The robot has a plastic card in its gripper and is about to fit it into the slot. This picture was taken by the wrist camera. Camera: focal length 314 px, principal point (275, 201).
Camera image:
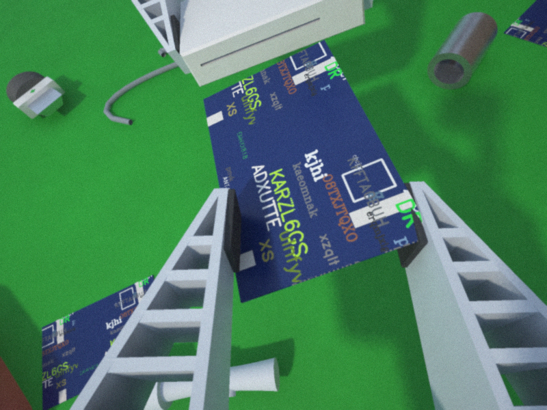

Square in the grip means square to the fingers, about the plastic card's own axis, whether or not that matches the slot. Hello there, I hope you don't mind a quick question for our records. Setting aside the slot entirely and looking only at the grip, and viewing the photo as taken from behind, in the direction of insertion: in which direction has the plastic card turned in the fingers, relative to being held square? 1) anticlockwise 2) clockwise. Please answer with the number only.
1
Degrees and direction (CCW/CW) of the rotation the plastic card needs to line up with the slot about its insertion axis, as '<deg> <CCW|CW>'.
4 CW
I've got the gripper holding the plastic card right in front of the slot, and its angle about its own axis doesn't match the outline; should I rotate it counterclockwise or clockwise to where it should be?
Rotate it 4° clockwise.
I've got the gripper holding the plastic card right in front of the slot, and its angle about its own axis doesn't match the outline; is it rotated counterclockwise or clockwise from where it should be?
It's rotated 4° counterclockwise from where it should be.
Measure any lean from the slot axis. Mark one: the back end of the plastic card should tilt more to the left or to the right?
left
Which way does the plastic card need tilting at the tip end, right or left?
Right
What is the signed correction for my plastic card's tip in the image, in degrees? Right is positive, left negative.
4°
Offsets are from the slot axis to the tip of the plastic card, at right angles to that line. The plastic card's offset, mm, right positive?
-1.4 mm
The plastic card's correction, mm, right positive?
1.4 mm
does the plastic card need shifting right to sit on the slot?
yes
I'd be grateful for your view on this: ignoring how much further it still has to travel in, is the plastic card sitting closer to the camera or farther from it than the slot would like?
farther
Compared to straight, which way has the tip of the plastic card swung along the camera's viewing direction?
Toward the camera
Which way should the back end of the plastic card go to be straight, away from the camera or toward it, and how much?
Toward the camera, 3 degrees.
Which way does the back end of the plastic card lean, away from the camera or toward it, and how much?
Away from the camera, 3 degrees.
